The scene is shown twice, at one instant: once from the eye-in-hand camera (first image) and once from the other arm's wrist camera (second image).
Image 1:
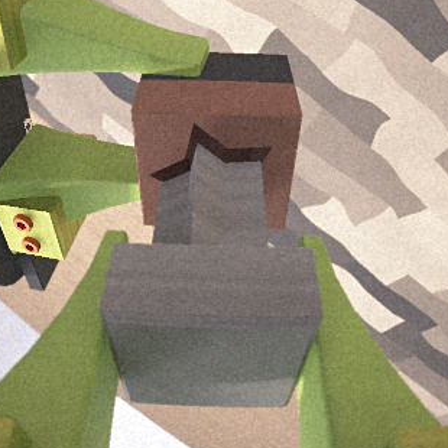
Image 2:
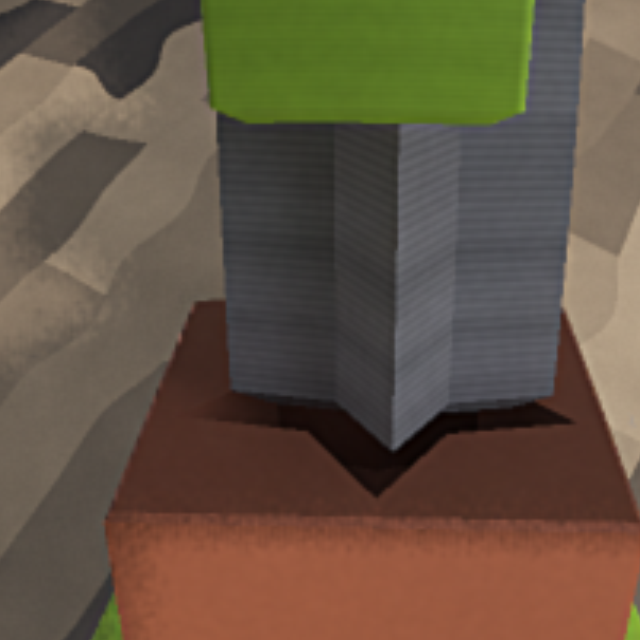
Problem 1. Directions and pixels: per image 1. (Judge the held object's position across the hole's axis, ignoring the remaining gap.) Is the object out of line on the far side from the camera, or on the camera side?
On the far side from the camera, 0.8 mm.
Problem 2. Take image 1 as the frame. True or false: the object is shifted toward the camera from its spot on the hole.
False
